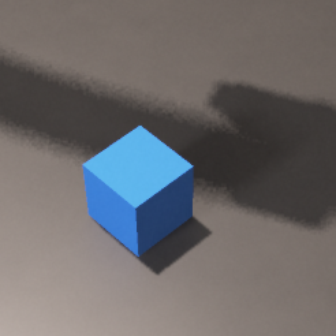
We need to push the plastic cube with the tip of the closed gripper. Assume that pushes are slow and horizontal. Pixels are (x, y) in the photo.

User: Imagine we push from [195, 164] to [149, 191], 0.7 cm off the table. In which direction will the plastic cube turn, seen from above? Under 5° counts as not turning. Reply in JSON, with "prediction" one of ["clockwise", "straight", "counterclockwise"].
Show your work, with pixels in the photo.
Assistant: In the photo, it goes mostly left.
The center of mass is at [139, 191]. Projected to the push's height, it's at [140, 208].
The push's line passes above the center of mass.
Pushing left, above the center of mass, turns it counterclockwise.
Answer: {"prediction": "counterclockwise"}
